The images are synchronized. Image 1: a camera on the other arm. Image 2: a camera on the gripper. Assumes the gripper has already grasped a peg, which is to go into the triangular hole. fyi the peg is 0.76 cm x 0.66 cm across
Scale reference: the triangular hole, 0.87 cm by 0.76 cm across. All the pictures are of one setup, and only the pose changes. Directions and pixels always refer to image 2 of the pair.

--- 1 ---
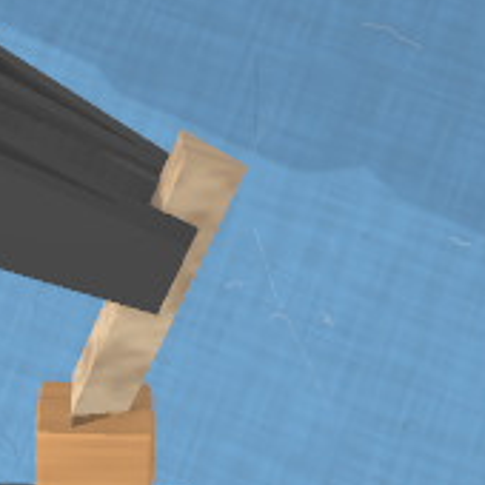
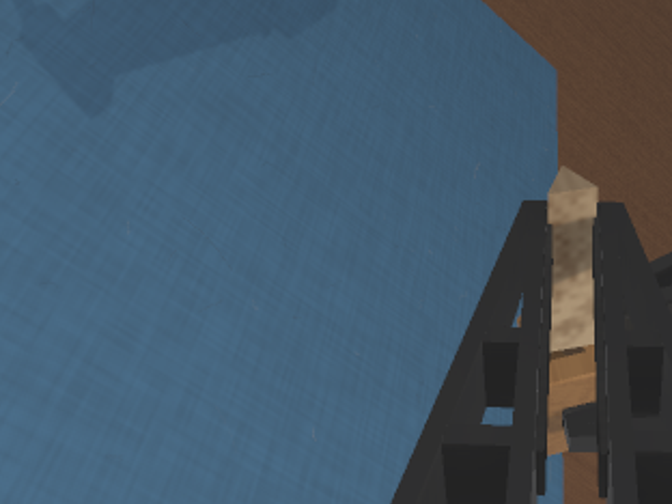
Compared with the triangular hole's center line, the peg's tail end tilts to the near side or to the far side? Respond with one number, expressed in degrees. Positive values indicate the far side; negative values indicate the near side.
20
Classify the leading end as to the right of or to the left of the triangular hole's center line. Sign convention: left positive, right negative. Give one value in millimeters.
-2.0
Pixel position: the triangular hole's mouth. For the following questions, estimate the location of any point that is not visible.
(557, 343)

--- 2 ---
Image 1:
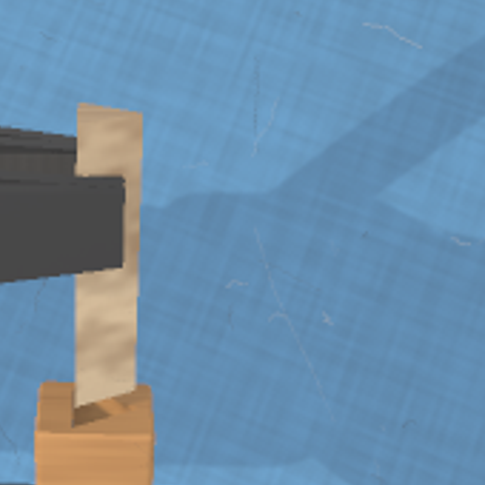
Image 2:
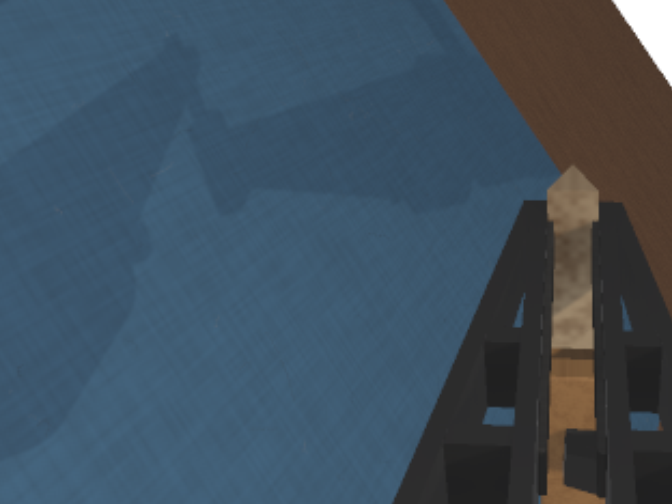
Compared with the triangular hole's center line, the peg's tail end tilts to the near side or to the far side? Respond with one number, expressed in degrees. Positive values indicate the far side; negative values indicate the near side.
0
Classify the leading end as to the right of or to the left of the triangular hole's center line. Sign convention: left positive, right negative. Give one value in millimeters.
0.3
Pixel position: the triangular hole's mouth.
(574, 347)

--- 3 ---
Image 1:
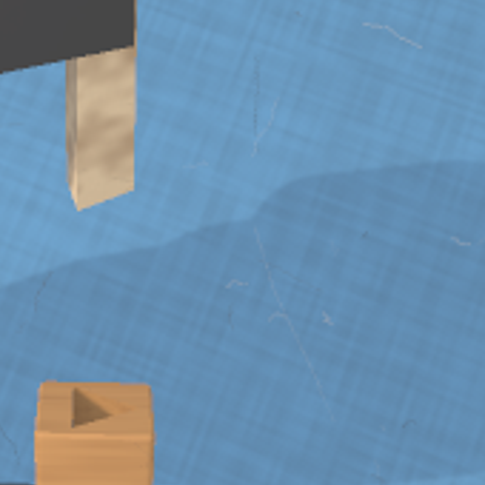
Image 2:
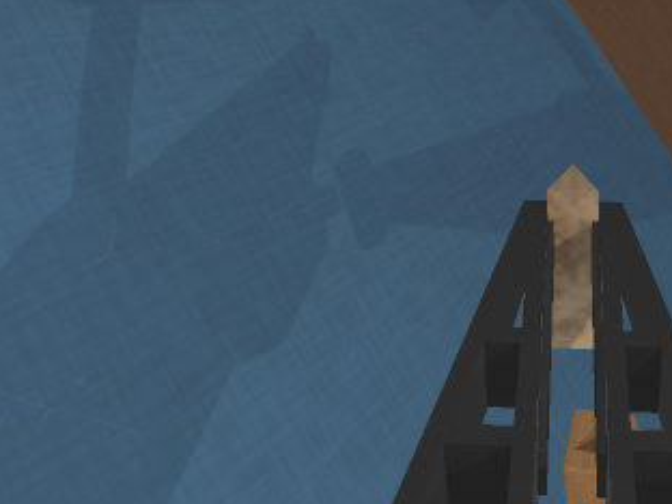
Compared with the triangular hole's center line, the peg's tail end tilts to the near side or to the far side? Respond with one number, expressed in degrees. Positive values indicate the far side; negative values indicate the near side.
-2
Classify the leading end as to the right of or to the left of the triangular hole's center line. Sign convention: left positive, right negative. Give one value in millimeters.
2.8
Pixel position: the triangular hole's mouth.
(600, 440)

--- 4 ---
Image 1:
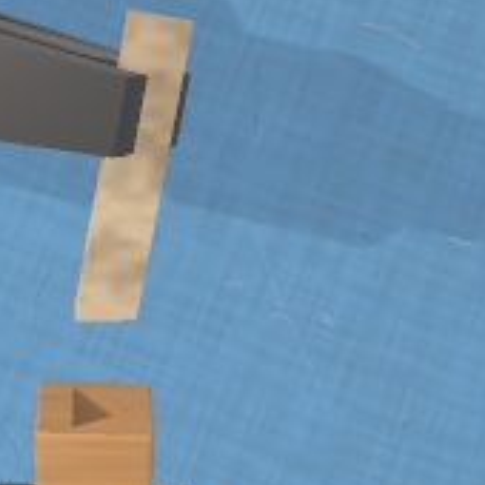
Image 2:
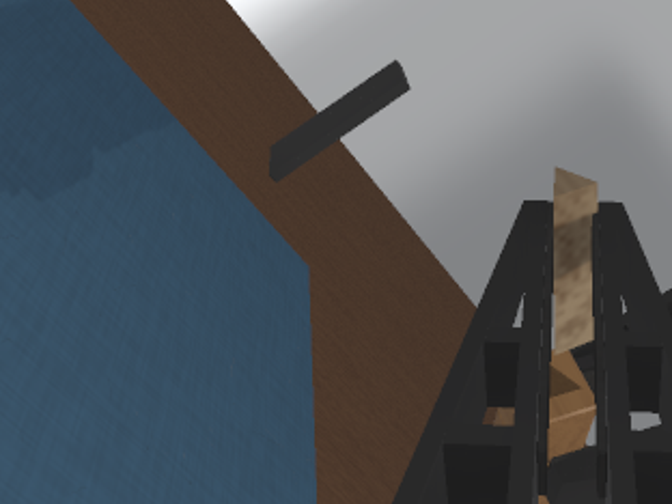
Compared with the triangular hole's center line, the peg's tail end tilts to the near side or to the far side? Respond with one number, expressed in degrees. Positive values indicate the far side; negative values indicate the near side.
1
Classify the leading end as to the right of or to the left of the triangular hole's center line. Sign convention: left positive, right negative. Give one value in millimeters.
0.0
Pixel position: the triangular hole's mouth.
(554, 382)
